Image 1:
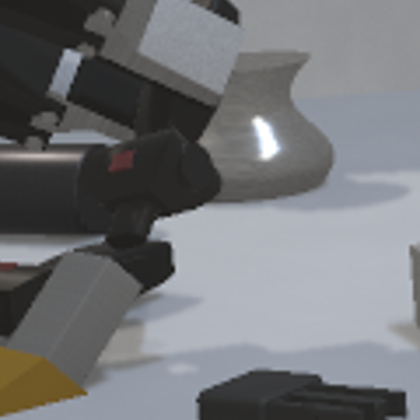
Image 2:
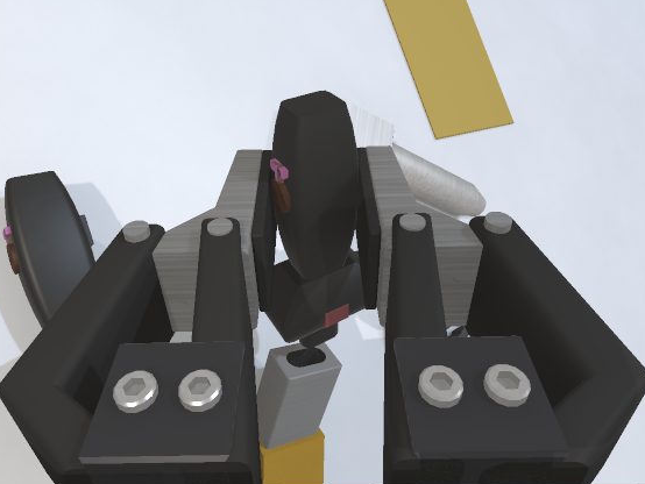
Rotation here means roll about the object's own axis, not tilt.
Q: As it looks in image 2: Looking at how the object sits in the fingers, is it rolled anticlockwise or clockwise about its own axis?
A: anticlockwise
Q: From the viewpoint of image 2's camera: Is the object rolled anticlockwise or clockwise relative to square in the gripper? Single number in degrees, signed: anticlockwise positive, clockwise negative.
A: 30
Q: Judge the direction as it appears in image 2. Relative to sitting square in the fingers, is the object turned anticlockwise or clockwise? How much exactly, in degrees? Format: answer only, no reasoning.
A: 30° anticlockwise
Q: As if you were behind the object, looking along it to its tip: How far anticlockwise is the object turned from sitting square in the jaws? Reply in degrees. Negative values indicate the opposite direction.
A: 30
